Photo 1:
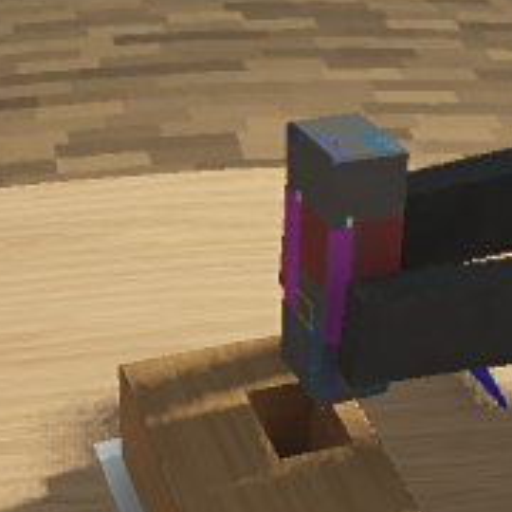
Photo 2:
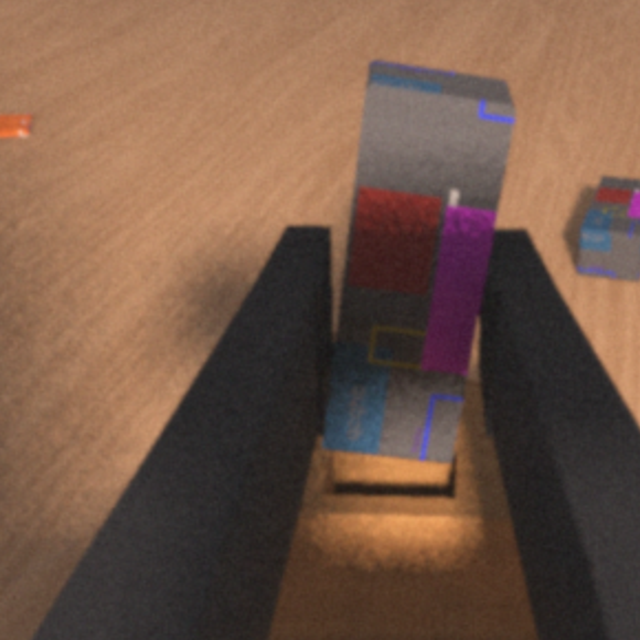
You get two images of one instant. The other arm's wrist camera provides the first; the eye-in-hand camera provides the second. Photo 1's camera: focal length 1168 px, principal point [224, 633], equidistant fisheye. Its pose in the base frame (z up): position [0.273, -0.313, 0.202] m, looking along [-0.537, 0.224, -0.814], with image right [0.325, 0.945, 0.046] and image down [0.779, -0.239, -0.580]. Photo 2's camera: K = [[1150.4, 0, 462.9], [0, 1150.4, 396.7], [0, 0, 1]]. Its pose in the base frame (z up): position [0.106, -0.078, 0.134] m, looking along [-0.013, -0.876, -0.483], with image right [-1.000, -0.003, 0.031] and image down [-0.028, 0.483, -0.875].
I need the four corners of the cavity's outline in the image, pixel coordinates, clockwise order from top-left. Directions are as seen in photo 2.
[332, 439], [456, 442], [455, 498], [321, 494]

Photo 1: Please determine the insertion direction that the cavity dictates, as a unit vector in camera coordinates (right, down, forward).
[-0.05, 0.58, 0.81]

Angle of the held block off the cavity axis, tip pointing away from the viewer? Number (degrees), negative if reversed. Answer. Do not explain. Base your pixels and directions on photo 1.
-6.4

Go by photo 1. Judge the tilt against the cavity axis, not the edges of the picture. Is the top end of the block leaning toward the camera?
No

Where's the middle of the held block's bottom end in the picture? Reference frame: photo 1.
[332, 376]

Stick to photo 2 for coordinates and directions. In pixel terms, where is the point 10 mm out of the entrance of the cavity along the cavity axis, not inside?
[392, 413]

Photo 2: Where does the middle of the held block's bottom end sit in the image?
[387, 433]

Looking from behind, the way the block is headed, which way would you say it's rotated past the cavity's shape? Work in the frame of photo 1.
Counterclockwise.

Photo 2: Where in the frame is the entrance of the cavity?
[392, 467]

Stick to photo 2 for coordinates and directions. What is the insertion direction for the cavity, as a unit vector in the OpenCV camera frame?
[-0.03, 0.88, 0.48]

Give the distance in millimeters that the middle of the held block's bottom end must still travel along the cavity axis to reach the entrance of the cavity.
10 mm

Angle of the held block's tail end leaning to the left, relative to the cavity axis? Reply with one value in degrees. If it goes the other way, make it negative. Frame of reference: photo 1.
+4.0

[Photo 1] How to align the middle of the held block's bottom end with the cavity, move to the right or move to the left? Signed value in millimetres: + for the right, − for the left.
-6

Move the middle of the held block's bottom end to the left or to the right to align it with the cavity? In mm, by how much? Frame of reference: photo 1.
left, 6 mm

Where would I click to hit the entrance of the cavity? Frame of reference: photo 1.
[298, 417]

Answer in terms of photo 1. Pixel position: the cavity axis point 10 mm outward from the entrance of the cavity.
[303, 381]

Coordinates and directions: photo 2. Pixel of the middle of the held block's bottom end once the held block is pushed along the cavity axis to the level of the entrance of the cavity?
[387, 489]

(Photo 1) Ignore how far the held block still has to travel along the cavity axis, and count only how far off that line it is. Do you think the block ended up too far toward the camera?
No

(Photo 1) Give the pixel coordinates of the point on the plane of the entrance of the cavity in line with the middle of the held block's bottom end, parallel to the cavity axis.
[327, 412]

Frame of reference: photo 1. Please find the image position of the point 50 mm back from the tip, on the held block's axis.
[346, 151]

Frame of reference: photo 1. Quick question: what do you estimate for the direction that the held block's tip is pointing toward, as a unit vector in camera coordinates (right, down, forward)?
[0.01, 0.67, 0.74]
